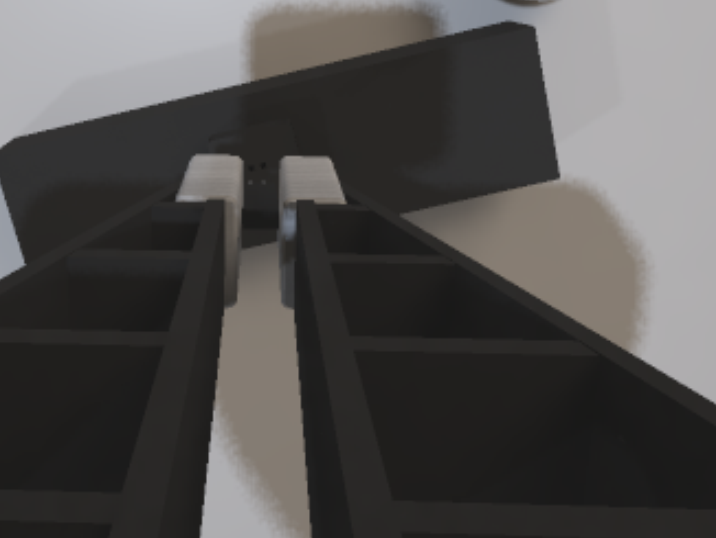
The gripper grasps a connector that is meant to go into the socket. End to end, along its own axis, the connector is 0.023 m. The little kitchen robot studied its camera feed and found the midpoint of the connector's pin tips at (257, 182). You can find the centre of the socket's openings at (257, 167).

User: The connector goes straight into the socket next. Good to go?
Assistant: No. Roll the connector 14° counterclockwise, as seen from its rear end. Then slide it straight in.
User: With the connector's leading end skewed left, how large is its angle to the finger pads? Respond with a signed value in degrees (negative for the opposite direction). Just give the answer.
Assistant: 2
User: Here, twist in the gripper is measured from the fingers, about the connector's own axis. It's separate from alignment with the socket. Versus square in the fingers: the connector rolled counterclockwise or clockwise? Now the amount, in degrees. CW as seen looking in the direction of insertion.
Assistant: Can't tell exactly from this view: somewhere between 9° clockwise and 24° counterclockwise. I'd look again from closer, or from another side.
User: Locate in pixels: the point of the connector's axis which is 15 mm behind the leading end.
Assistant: (259, 205)
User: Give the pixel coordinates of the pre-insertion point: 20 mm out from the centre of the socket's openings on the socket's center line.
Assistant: (257, 194)
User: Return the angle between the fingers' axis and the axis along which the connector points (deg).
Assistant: 2
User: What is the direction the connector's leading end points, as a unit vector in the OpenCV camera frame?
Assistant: [0.00, -0.20, 0.98]
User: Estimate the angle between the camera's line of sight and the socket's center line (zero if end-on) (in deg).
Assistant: 14
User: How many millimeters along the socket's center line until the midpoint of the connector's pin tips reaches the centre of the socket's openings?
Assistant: Can't tell exactly from nearly end-on: about 2 to 19 mm. A side view would settle it.
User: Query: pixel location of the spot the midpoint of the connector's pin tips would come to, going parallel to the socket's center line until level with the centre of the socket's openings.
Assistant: (256, 167)
